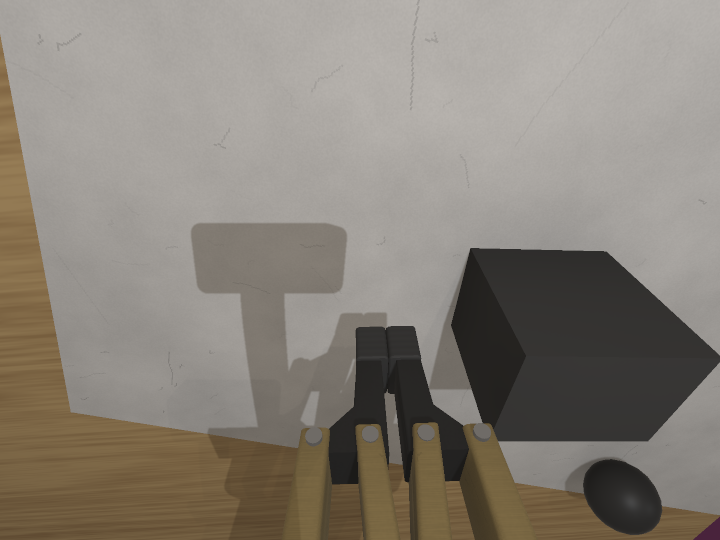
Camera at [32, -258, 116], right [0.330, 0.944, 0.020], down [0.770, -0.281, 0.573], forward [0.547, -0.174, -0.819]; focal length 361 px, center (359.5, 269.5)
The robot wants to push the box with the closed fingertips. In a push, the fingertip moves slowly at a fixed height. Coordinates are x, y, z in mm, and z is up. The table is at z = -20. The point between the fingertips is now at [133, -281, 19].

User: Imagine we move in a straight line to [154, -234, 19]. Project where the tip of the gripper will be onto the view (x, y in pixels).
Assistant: [516, 351]

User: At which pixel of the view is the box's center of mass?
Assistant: [552, 337]

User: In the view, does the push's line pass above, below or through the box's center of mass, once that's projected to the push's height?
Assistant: Through it

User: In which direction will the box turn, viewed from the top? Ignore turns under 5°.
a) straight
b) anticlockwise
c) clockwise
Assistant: a
